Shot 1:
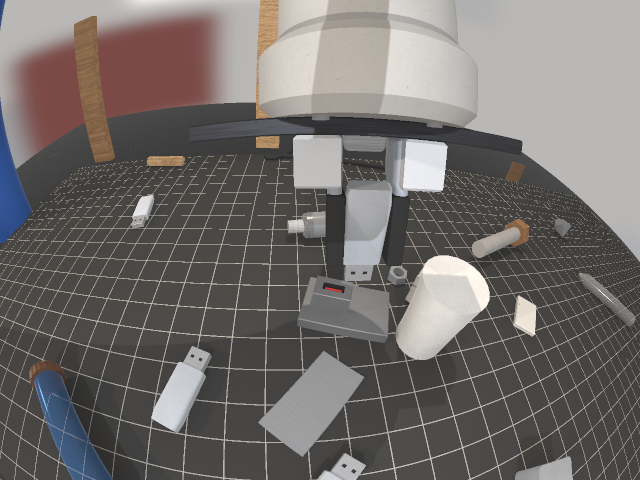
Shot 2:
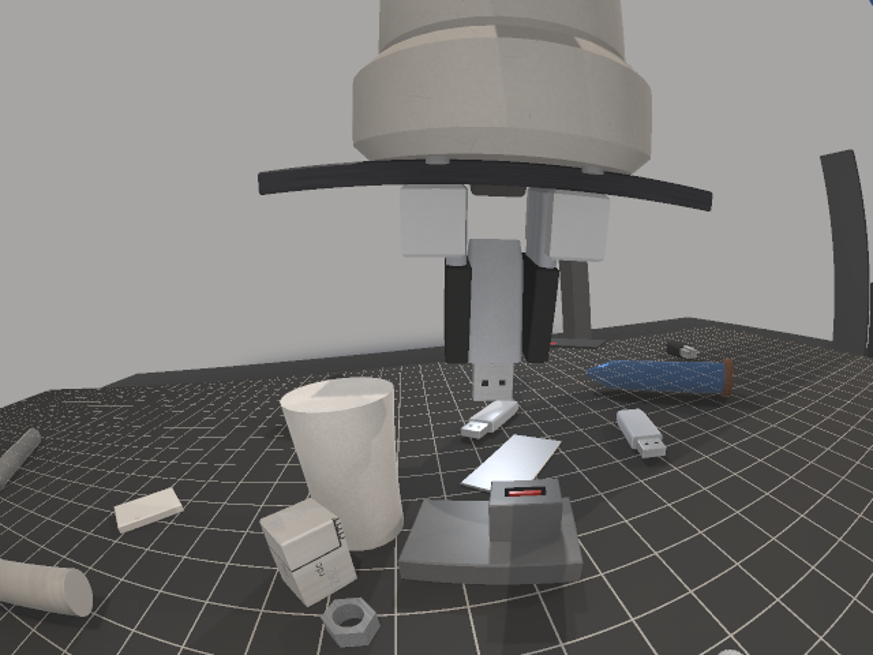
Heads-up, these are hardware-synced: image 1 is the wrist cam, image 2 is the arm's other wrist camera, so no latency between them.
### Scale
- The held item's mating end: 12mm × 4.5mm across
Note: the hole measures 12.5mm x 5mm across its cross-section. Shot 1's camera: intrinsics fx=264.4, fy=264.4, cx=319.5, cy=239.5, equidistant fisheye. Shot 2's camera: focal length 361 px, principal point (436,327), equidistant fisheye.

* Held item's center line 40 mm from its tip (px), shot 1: (367,205)
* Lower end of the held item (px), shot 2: (491,398)
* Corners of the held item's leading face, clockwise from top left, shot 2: (472,396), (509,396), (512,400), (473,401)
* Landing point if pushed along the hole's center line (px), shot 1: (347,309)
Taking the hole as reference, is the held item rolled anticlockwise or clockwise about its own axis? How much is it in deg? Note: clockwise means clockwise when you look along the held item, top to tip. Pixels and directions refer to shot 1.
Anticlockwise, 11°
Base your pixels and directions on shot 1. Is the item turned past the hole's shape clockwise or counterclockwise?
counterclockwise
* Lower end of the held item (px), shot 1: (357,277)
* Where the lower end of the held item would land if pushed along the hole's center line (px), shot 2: (495,470)
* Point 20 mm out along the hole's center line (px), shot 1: (338,262)
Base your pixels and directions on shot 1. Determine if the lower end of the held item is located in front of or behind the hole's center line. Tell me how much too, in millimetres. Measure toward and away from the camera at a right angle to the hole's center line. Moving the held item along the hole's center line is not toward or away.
In front, 12.7 mm
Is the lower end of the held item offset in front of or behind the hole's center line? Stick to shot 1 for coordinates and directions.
In front
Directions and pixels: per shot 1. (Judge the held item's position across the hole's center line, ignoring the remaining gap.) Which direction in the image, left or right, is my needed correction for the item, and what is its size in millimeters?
Left, 10.4 mm
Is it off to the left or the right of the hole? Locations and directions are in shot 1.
right
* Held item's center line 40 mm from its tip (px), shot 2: (494,268)
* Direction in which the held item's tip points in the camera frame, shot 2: [0.00, 0.99, 0.10]
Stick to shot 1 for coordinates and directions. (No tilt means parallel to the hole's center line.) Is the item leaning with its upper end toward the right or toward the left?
Its upper end is leaning toward the left.
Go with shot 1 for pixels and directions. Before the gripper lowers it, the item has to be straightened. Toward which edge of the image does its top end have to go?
Right
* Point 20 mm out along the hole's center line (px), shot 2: (525,432)
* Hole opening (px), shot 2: (525,491)
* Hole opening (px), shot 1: (333,287)
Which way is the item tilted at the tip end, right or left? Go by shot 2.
Left
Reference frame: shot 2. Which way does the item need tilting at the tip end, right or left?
Right
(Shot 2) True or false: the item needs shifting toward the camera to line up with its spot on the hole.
True
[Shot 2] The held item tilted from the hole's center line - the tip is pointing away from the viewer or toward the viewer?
Toward
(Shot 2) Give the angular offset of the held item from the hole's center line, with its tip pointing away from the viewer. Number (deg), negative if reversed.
-2
